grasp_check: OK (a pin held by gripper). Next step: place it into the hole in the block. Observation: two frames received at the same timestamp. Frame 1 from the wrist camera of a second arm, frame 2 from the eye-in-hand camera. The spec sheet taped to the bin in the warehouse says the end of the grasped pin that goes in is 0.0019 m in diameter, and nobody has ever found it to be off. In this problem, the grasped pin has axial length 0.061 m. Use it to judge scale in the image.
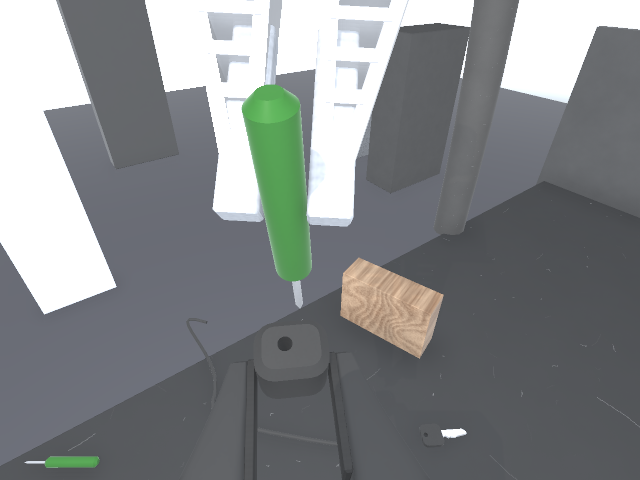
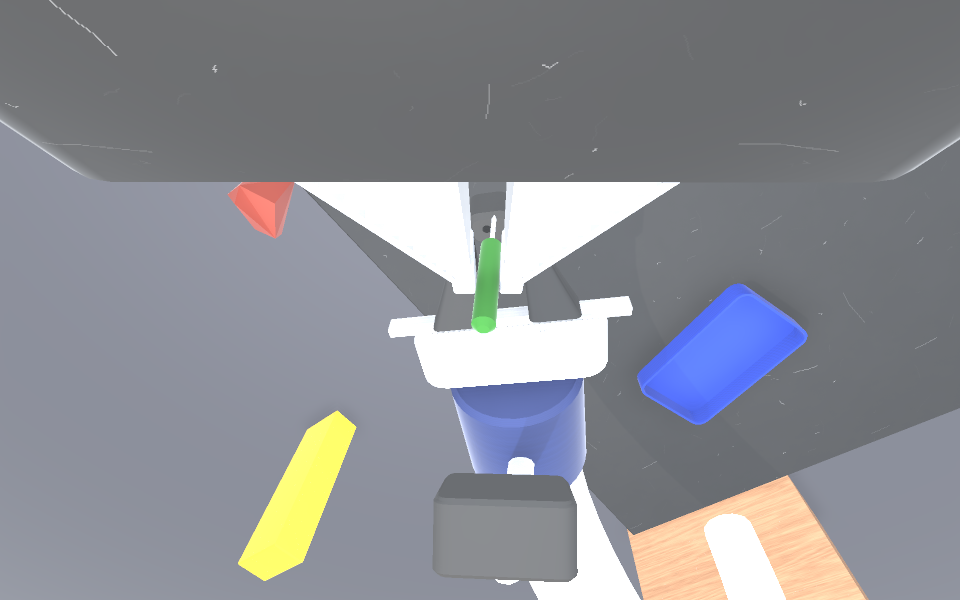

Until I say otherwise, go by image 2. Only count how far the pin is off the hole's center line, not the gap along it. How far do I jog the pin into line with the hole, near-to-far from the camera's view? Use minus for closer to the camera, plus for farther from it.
+9 mm
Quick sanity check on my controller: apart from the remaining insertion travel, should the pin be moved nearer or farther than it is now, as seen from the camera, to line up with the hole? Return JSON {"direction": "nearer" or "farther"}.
{"direction": "farther"}
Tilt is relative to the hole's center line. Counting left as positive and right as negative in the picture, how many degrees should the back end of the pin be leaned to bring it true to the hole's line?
-3°
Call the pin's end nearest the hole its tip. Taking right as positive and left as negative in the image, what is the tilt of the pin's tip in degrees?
3°
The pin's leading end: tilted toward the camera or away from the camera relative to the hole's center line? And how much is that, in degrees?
toward, 1°
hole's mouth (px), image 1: (284, 343)
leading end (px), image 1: (299, 308)
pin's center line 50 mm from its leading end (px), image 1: (278, 156)
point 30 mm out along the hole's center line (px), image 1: (278, 278)
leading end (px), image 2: (494, 215)
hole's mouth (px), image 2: (486, 229)
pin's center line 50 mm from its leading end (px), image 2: (485, 304)
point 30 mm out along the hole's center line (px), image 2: (486, 277)
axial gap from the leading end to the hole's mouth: 2 mm
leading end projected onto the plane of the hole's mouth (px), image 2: (494, 211)
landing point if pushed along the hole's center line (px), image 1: (300, 312)
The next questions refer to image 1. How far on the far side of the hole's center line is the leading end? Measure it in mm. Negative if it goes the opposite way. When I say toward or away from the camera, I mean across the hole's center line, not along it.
8
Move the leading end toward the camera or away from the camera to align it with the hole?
toward
